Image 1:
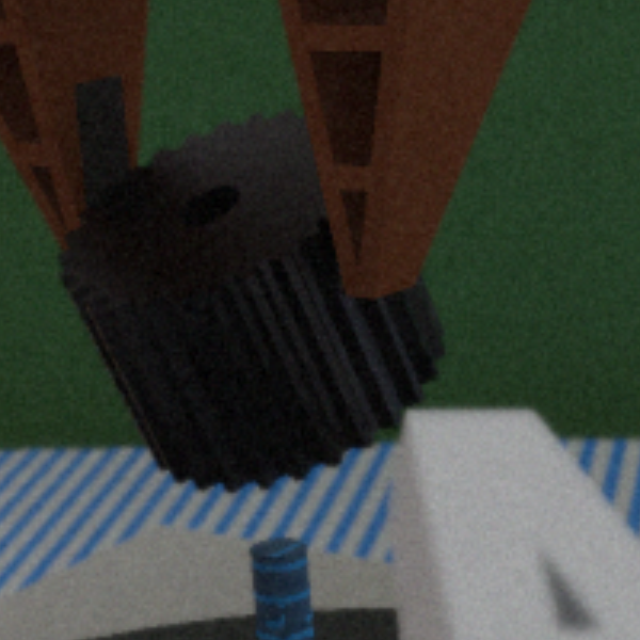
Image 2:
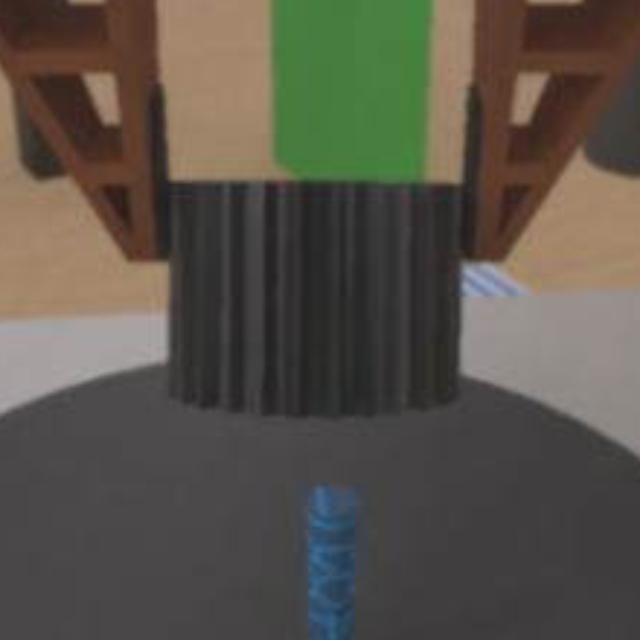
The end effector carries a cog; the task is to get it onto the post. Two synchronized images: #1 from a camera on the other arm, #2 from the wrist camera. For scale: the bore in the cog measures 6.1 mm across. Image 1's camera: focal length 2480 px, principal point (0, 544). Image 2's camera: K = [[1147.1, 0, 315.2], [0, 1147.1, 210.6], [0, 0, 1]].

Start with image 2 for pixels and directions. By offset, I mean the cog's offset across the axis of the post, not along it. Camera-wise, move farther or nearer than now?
Farther
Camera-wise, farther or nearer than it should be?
Nearer
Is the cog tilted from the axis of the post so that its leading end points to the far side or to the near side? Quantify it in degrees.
Near side, 25°
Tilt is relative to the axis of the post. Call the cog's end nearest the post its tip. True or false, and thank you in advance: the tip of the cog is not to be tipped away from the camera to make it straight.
False
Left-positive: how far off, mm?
2 mm
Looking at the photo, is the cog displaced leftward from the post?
Yes
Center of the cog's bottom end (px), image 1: (294, 388)
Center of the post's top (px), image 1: (278, 547)
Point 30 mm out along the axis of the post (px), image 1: (255, 250)
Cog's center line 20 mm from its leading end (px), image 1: (217, 222)
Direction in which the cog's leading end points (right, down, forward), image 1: [0.42, 0.74, 0.53]
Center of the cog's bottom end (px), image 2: (314, 391)
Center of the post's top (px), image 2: (332, 501)
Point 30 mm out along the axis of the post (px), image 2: (334, 267)
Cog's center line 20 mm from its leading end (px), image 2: (315, 201)
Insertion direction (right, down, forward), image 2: [0.00, 0.90, 0.44]
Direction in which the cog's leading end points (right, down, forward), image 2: [-0.01, 1.00, 0.01]
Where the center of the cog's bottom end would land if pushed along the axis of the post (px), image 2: (314, 511)
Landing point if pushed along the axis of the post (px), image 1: (305, 545)
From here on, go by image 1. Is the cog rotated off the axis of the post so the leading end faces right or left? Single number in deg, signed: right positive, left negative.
17
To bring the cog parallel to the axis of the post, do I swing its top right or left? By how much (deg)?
Right, 17°
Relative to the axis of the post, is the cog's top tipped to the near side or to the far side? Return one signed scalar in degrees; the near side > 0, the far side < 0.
19
